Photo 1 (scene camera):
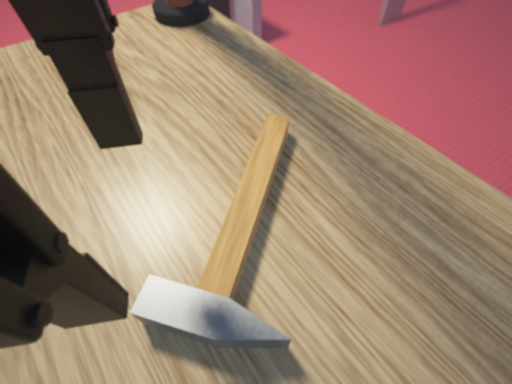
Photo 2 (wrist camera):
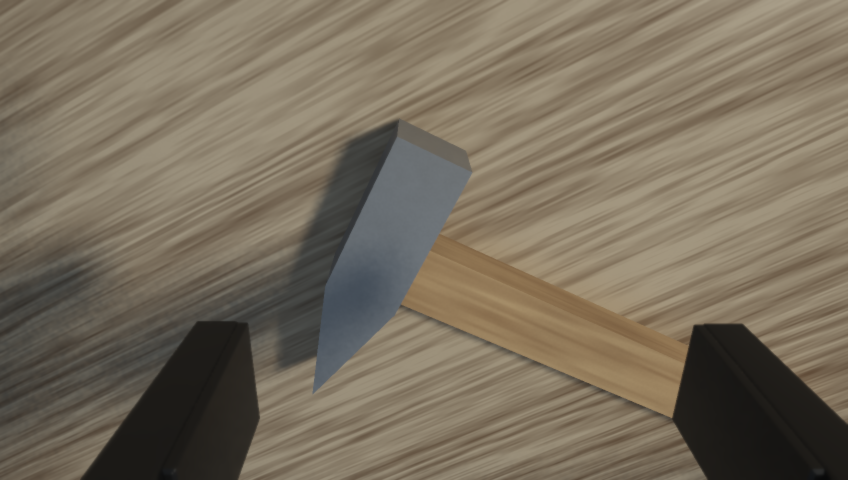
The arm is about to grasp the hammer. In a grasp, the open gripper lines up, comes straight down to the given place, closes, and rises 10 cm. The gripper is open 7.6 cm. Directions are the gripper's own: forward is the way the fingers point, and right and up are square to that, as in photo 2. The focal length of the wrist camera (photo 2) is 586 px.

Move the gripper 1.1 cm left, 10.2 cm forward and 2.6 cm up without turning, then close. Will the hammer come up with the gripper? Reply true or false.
false

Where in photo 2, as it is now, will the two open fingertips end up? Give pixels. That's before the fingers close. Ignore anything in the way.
(291, 110) and (529, 112)

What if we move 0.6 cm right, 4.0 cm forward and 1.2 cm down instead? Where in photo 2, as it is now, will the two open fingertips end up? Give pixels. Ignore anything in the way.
(326, 313) and (631, 315)

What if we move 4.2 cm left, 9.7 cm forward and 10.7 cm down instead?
(238, 443) and (428, 444)

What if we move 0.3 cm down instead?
(256, 384) and (678, 385)

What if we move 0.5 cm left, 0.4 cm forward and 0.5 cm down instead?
(236, 380) and (641, 381)

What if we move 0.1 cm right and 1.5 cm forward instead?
(279, 324) and (657, 326)

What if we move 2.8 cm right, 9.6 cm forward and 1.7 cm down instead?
(412, 240) and (635, 242)
